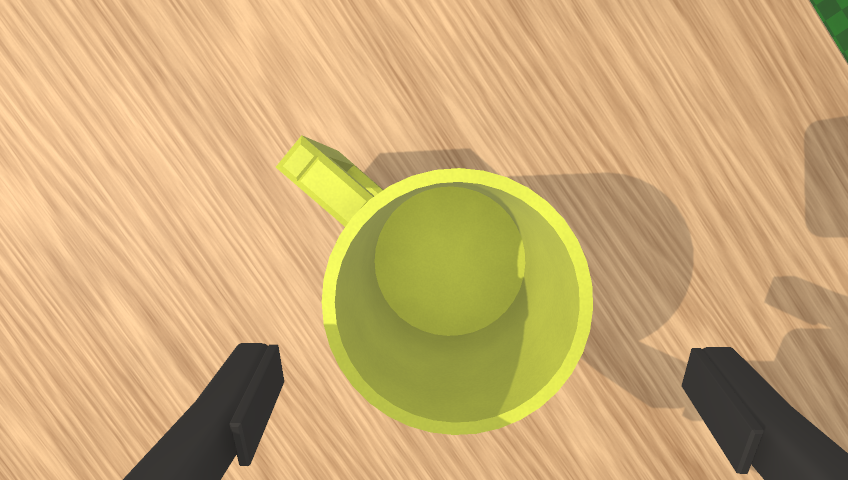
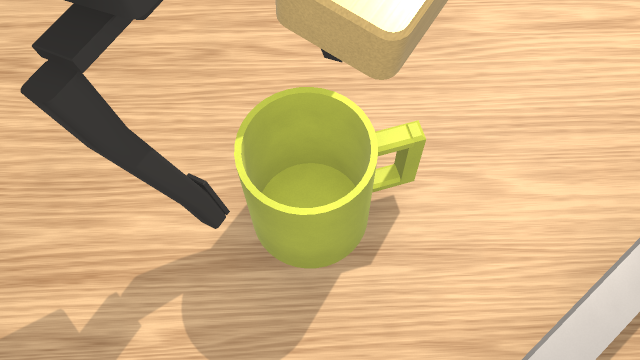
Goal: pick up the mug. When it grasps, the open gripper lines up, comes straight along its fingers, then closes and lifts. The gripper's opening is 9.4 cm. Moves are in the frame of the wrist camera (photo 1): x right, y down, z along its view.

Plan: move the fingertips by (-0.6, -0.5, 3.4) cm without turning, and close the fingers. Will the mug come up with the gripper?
Yes.

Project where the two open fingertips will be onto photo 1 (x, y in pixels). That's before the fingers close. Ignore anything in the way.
(295, 319) and (606, 321)

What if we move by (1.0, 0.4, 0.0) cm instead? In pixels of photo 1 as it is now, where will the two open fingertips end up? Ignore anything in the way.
(323, 381) and (727, 385)

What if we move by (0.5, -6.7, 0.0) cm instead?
(302, 79) and (706, 76)

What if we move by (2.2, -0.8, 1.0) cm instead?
(380, 321) and (752, 324)

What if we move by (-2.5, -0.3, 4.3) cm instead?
(243, 321) and (536, 323)
